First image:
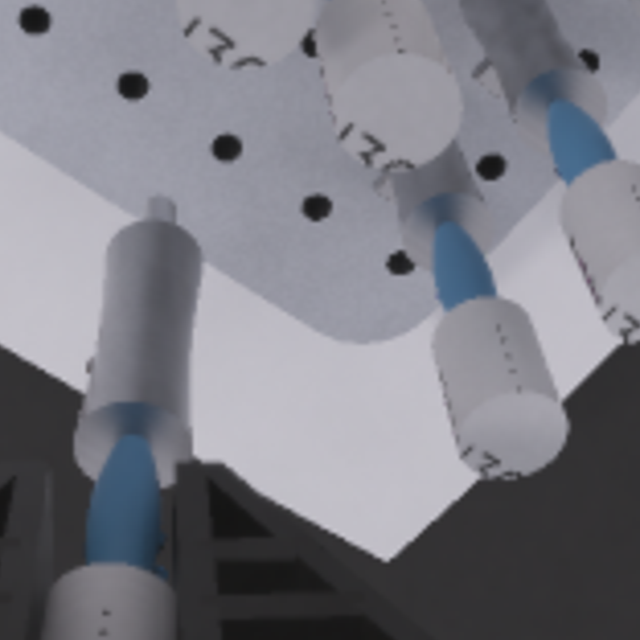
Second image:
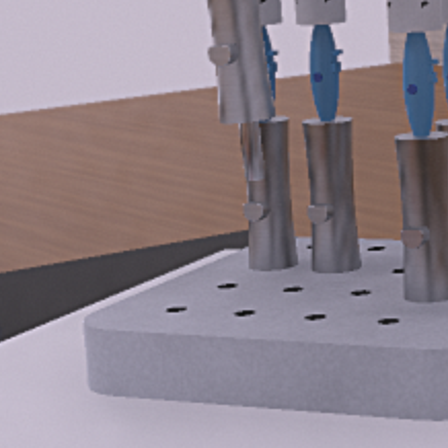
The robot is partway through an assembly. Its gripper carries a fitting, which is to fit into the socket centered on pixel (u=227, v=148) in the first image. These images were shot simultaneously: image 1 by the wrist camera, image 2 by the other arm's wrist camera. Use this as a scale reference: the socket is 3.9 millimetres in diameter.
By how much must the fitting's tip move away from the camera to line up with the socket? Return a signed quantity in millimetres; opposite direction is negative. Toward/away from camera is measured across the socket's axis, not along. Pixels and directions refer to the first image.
6

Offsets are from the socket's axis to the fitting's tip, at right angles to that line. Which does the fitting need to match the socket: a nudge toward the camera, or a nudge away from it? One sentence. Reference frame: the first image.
It needs a nudge away from the camera.

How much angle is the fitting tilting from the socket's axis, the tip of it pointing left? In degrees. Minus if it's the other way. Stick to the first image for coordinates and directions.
-3
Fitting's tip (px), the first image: [160, 209]
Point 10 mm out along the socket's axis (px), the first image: [230, 188]
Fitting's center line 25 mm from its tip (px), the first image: [144, 345]
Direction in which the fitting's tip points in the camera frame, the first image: [0.07, -0.38, 0.92]
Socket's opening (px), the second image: [315, 317]
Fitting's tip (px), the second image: [255, 179]
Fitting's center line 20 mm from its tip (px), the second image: [241, 65]
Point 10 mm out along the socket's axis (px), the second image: [311, 260]
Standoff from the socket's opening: 24 mm
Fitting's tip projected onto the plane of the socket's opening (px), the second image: [264, 314]
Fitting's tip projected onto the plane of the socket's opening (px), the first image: [160, 106]
